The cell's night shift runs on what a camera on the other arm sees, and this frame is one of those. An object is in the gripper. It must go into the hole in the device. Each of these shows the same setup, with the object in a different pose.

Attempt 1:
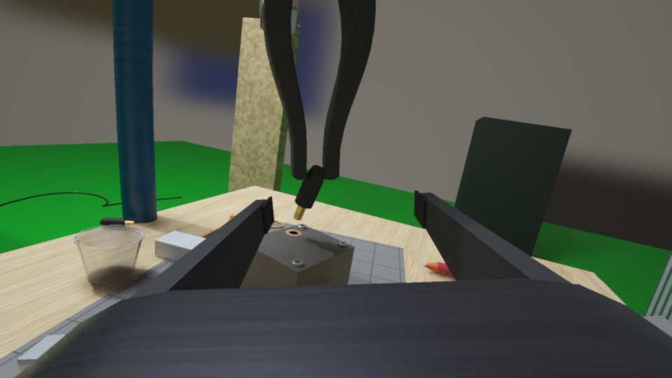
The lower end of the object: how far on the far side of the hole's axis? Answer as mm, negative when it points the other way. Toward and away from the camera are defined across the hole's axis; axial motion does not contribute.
-4
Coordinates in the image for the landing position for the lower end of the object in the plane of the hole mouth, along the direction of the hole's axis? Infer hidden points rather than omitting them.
[294, 235]
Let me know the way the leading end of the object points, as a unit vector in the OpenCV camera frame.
[-0.40, 0.86, 0.32]

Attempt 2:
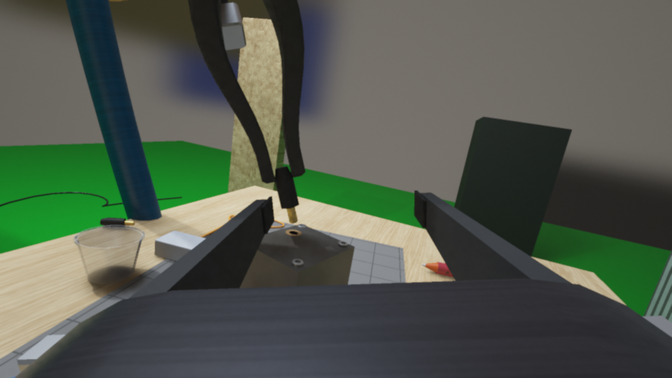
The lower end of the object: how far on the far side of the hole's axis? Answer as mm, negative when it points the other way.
1
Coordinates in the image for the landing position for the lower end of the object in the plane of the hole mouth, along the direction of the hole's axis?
[292, 232]
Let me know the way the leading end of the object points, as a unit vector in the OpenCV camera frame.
[0.19, 0.96, 0.18]

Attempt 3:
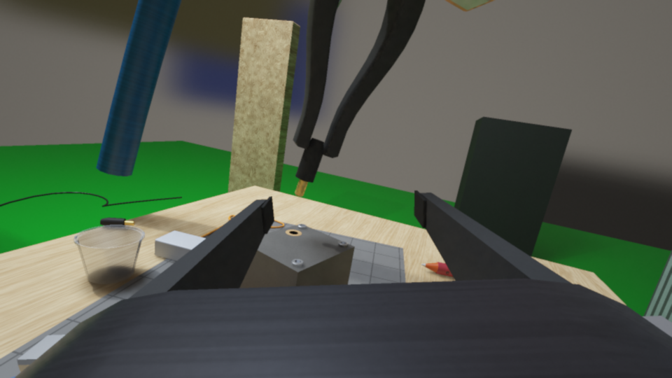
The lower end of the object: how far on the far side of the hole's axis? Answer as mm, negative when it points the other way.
-3
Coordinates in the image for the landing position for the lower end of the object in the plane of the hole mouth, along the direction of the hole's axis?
[293, 234]
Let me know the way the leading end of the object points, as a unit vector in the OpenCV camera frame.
[-0.34, 0.92, 0.17]

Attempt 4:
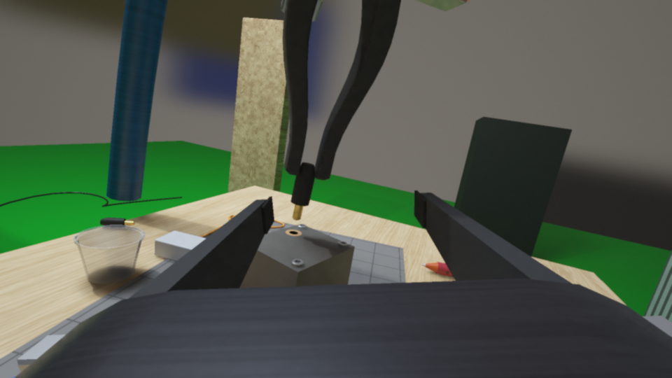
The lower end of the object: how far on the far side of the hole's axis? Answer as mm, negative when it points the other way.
-2
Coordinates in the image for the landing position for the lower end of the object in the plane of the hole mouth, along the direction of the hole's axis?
[294, 234]
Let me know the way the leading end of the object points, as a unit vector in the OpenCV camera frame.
[-0.23, 0.95, 0.22]

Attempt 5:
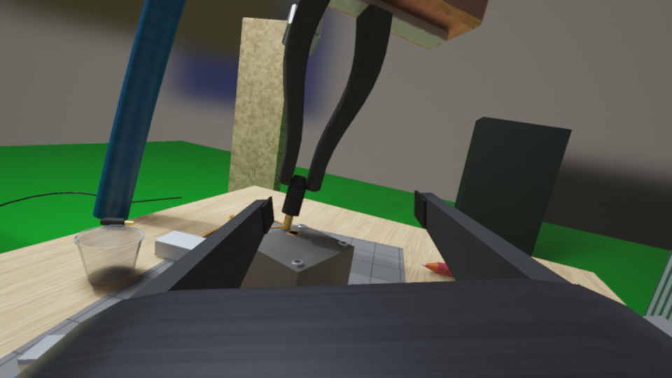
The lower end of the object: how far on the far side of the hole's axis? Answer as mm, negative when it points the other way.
2
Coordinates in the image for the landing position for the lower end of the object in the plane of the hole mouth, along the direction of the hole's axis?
[285, 230]
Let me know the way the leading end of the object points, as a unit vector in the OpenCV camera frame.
[-0.27, 0.96, 0.09]

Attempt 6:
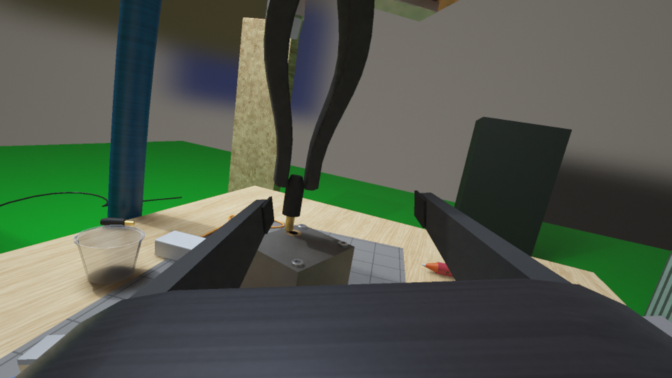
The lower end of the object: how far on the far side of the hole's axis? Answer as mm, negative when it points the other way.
0
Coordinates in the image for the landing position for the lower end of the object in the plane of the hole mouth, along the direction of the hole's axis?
[288, 231]
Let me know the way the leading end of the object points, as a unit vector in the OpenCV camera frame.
[-0.17, 0.97, 0.19]
